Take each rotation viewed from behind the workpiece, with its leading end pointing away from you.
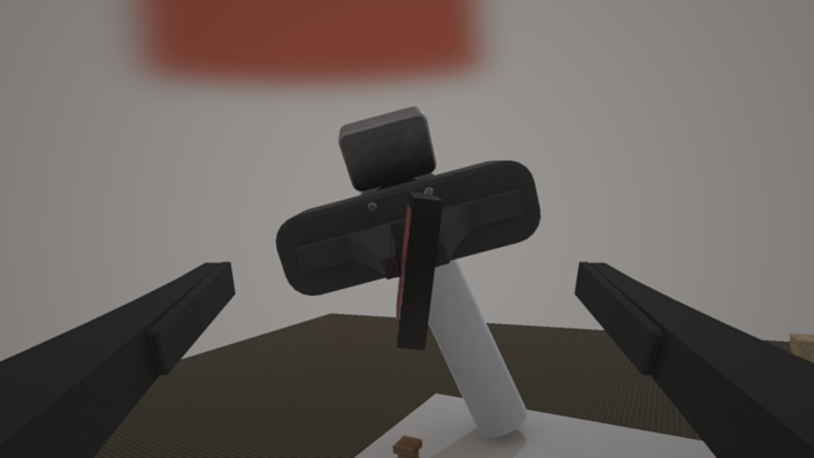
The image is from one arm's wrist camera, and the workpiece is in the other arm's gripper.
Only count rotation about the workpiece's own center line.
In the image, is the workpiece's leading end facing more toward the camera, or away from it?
Toward
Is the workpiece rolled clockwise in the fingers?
No
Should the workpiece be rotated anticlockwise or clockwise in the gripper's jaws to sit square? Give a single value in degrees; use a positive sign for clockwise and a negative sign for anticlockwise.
21
